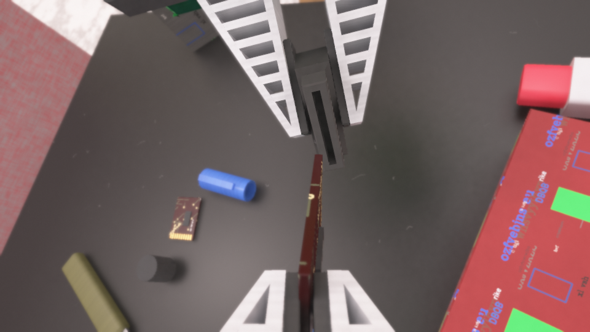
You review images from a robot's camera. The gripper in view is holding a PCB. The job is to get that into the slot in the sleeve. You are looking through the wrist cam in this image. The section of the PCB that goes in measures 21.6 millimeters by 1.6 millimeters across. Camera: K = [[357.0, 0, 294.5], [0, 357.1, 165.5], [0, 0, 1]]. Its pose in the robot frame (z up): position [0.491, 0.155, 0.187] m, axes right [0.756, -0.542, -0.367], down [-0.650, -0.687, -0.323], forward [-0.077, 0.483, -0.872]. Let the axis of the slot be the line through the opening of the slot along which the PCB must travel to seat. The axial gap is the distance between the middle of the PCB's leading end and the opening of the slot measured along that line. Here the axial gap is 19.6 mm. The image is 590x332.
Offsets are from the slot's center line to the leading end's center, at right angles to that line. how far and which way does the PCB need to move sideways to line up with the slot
2.9 mm right

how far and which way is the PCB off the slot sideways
2.9 mm left

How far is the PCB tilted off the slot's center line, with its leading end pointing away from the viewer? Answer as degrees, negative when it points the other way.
3

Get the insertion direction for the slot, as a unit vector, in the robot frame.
[0.32, 0.78, -0.54]

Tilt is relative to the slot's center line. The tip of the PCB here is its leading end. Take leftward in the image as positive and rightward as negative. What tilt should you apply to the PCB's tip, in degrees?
6°

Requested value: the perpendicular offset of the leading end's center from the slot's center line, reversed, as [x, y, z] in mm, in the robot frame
[5.0, 0.5, 3.6]

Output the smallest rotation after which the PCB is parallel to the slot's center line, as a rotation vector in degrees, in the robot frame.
[5, 1, 4]

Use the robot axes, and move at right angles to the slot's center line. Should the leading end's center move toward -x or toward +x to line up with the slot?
+x

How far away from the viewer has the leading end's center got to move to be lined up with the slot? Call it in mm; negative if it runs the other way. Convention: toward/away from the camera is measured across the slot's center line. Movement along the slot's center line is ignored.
-5.5

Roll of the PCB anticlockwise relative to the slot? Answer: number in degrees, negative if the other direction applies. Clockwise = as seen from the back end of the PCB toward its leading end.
-13

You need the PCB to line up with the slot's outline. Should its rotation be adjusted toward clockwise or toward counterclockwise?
It should be adjusted toward counterclockwise.
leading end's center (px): (318, 195)
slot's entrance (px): (324, 130)
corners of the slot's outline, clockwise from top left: (311, 92), (319, 90), (336, 163), (329, 165)
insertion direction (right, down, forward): [0.02, -0.57, 0.82]
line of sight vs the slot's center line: 29 deg
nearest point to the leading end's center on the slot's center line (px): (329, 174)
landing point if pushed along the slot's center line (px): (315, 149)
